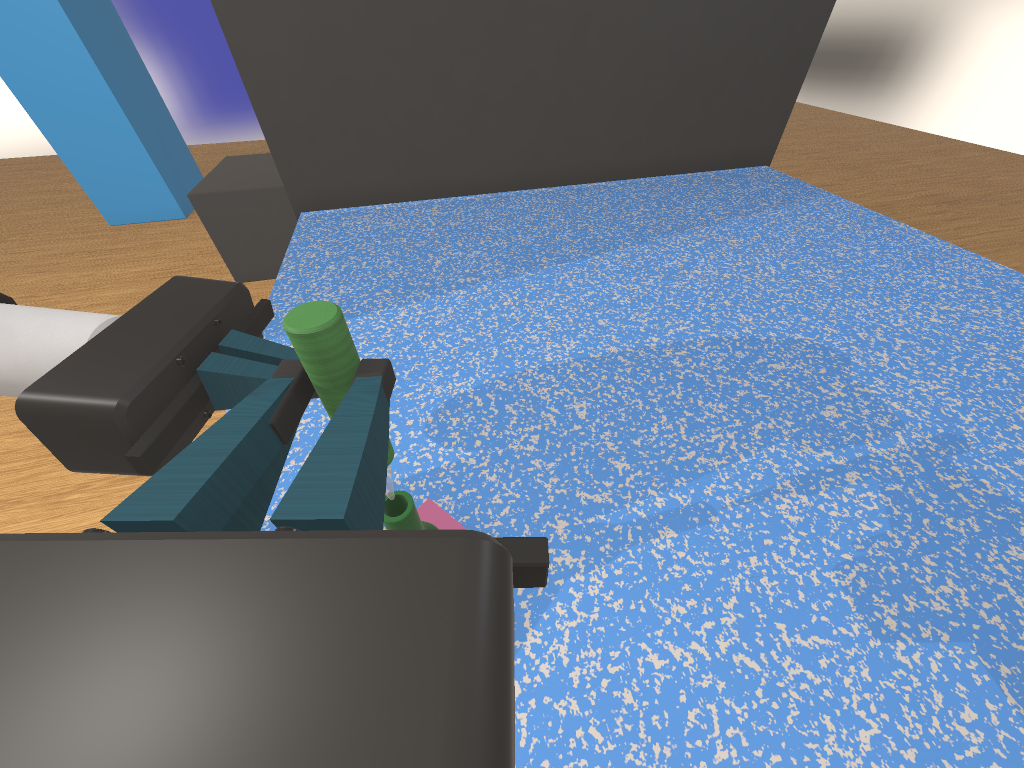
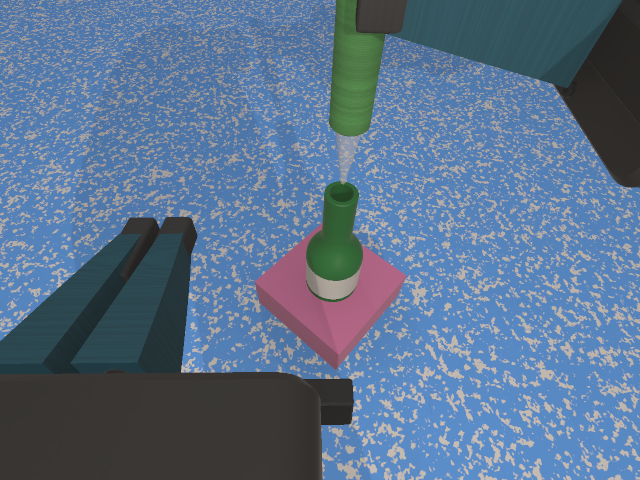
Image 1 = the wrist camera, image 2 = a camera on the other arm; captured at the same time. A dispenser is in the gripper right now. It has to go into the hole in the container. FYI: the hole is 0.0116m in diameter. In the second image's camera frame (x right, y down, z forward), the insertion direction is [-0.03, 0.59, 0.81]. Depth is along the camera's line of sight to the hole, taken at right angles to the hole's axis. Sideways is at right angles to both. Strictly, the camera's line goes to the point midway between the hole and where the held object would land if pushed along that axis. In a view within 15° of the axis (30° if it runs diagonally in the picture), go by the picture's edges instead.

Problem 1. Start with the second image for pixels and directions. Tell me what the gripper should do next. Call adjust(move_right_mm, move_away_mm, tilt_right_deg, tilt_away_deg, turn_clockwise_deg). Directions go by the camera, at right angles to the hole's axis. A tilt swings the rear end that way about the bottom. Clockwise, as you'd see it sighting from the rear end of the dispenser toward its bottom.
adjust(0.1, 0.0, 0, 0, 0)
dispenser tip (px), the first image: (392, 497)
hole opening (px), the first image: (395, 505)
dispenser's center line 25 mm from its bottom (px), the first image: (378, 467)
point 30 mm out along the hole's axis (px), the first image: (379, 470)
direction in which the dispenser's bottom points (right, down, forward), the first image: [0.01, 0.72, 0.70]
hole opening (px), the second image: (341, 192)
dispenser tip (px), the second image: (342, 182)
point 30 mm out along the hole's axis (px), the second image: (347, 142)
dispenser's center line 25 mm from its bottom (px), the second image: (347, 138)
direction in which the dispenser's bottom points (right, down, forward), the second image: [-0.03, 0.59, 0.81]
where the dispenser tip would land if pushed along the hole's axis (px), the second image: (341, 193)
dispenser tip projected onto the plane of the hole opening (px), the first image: (395, 505)
